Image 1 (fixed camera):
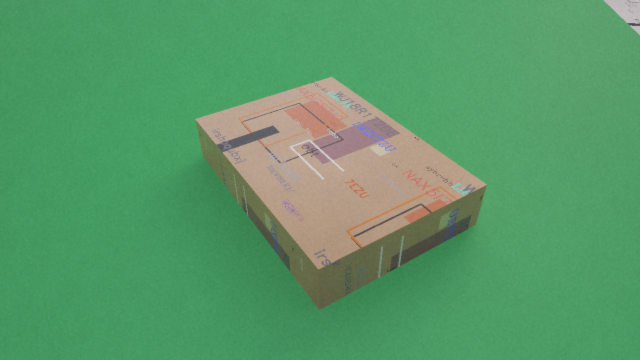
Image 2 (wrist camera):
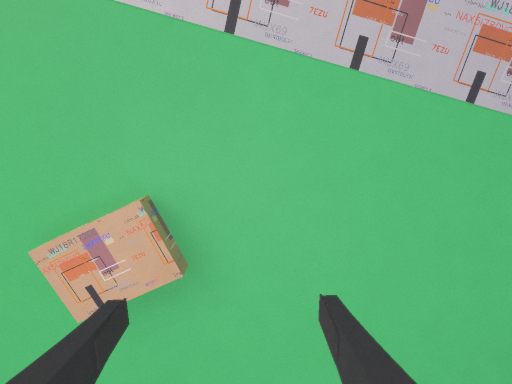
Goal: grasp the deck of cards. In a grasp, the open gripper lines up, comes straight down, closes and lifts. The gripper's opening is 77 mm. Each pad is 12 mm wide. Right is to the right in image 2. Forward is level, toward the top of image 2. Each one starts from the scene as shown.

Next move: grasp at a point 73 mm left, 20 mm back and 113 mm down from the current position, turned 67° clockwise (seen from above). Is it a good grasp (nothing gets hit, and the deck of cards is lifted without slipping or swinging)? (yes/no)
yes

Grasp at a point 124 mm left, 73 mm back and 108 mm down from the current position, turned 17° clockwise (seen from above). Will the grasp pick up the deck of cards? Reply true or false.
false

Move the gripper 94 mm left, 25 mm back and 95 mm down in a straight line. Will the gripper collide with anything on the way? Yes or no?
No

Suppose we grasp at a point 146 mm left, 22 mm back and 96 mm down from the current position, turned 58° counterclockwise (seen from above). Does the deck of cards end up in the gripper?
No.

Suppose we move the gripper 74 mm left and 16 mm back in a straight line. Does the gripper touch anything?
No.

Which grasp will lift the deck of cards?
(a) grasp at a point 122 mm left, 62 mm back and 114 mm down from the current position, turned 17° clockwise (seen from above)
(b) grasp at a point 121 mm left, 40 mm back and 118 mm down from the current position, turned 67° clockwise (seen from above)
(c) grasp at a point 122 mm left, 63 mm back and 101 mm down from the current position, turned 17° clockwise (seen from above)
(b)

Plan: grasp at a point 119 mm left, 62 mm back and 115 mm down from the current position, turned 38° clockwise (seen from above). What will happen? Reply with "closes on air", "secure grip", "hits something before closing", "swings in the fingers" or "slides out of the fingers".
hits something before closing

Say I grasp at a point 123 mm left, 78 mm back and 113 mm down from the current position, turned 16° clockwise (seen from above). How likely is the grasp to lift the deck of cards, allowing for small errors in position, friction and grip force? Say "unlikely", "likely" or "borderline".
unlikely

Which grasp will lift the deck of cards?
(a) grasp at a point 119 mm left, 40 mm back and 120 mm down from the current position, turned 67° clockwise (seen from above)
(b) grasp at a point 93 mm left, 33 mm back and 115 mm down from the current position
(a)

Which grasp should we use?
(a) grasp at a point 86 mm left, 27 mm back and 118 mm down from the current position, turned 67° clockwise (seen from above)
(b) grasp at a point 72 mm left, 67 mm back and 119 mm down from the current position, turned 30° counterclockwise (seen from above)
(a)
